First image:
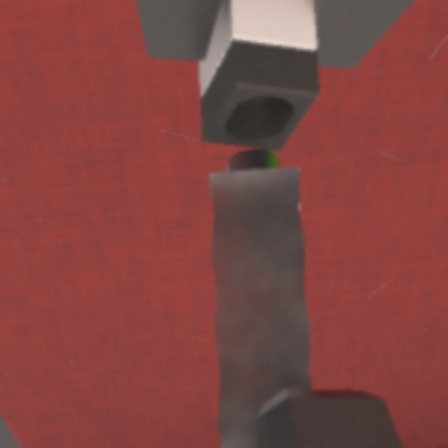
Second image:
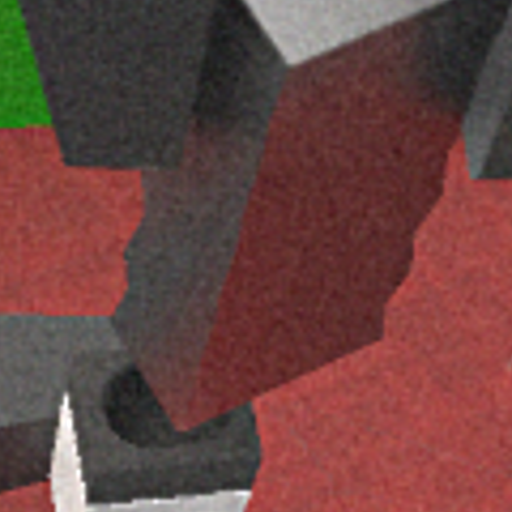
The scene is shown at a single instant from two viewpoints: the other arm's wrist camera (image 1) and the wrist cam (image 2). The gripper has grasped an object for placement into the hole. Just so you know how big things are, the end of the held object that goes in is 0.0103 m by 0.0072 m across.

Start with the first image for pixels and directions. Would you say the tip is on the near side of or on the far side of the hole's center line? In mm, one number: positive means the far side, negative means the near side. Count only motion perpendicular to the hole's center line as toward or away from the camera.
5.4
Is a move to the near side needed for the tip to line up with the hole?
yes
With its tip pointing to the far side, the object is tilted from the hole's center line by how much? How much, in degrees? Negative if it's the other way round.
0
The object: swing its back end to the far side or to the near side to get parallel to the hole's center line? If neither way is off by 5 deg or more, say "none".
none
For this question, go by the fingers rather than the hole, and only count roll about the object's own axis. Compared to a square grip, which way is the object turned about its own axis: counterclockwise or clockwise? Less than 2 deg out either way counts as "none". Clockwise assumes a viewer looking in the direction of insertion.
counterclockwise
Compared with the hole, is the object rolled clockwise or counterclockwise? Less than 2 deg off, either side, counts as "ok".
counterclockwise
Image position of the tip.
[254, 167]
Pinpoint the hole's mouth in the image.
[259, 120]
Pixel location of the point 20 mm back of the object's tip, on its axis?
[261, 304]
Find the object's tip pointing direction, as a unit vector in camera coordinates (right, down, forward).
[-0.01, -0.93, 0.38]
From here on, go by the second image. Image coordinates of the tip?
[235, 364]
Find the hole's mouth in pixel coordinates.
[168, 402]
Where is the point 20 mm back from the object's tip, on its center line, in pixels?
[275, 238]
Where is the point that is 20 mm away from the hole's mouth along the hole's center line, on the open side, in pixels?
[201, 281]
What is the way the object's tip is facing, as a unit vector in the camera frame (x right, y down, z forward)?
[-0.11, 0.37, 0.92]
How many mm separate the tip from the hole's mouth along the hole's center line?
3.9 mm
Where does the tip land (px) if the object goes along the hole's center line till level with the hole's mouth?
[228, 386]
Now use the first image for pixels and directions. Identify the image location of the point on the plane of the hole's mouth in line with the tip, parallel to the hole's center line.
[253, 142]
